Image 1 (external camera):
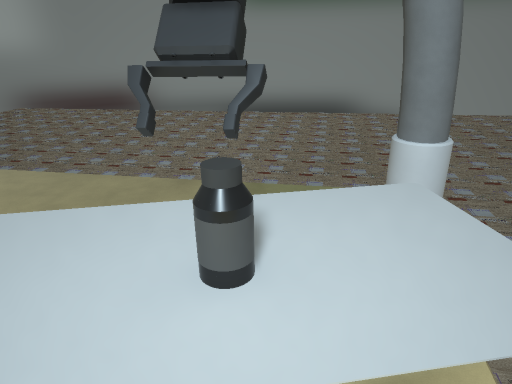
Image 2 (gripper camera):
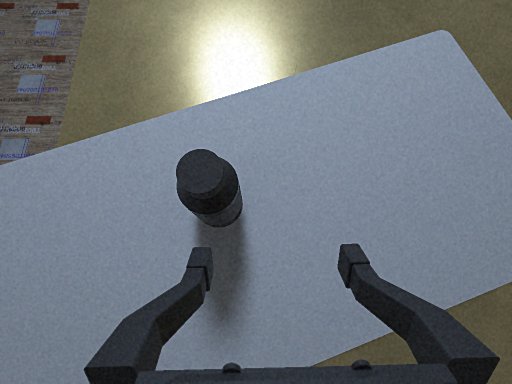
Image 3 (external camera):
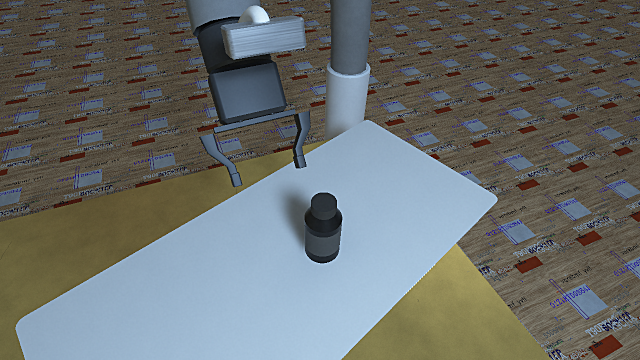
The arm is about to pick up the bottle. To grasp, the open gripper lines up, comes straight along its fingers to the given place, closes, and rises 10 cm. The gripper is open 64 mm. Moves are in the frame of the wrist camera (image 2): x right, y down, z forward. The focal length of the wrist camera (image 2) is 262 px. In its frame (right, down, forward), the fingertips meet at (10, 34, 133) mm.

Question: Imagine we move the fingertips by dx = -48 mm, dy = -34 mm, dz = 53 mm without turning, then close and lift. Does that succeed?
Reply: Yes

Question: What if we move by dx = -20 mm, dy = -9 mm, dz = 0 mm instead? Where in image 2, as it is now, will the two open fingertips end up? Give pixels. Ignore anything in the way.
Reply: (173, 242) and (299, 239)

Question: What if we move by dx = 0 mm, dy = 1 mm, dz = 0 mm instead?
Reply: (212, 261) and (338, 258)

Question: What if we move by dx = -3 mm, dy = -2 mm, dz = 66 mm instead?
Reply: (223, 234) and (307, 232)

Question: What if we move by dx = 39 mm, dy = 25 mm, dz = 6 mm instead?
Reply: (288, 302) and (407, 300)

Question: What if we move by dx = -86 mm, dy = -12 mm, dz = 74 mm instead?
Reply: (119, 220) and (200, 218)

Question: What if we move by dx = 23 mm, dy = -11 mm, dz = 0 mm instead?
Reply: (257, 238) and (383, 235)

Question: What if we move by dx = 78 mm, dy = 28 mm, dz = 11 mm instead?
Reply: (358, 304) and (474, 301)
